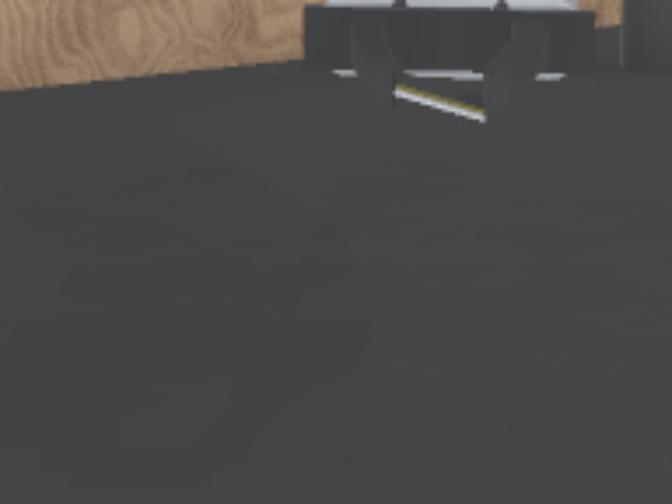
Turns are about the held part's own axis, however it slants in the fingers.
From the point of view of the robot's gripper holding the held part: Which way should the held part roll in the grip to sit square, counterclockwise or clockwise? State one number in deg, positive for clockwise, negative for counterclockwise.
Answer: 15
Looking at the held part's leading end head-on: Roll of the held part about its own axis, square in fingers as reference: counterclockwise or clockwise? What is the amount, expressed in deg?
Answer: Clockwise, 15°
